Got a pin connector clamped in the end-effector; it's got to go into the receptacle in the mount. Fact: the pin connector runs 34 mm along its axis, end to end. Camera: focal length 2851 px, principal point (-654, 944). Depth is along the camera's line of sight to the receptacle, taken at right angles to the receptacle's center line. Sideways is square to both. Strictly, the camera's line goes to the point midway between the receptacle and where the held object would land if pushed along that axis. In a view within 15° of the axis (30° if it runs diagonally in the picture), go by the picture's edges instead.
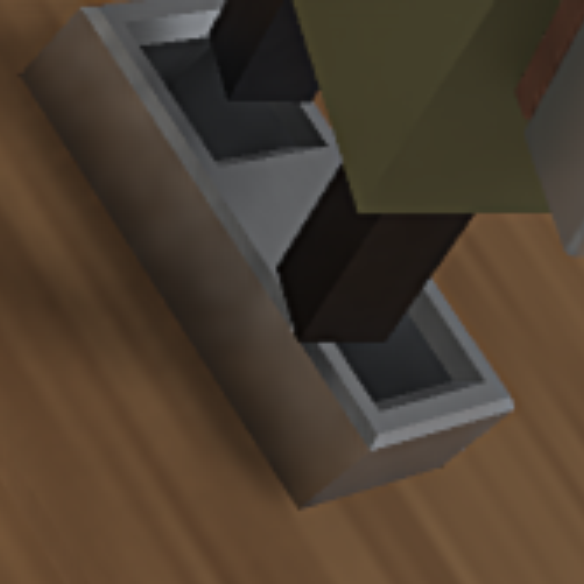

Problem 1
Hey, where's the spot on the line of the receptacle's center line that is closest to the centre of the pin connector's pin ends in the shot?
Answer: (332, 175)
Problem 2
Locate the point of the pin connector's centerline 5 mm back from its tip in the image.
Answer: (348, 94)
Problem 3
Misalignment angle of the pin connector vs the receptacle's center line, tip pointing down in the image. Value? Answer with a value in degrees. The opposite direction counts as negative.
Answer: +11.9
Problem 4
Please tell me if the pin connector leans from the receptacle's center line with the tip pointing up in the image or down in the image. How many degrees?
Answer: Down, 11.9 deg
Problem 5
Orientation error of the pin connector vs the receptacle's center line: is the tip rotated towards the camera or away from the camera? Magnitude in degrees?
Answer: Away, 13.6 deg
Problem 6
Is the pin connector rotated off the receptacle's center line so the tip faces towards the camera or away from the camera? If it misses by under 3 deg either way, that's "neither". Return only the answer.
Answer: Away
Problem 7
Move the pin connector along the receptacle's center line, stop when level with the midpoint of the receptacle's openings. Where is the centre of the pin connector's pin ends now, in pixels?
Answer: (266, 210)
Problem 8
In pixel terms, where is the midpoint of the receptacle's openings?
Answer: (304, 202)
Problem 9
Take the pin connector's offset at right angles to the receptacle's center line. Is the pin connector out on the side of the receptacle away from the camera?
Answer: No
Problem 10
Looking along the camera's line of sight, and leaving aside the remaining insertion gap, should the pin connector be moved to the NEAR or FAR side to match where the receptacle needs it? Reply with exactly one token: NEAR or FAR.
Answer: FAR
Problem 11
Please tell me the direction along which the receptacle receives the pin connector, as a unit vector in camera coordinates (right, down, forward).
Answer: [-0.41, 0.43, 0.80]
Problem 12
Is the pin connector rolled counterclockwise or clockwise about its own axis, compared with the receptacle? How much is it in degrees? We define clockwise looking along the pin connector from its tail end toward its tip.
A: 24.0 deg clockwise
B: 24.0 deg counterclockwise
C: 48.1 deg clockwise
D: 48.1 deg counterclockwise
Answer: A
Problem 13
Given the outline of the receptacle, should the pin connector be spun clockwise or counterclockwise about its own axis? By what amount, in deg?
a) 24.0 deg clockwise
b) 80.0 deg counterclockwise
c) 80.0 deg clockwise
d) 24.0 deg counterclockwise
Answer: d
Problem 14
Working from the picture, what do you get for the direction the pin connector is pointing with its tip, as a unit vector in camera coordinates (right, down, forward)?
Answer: [-0.12, 0.44, 0.89]
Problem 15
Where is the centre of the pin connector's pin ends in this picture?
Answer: (294, 183)
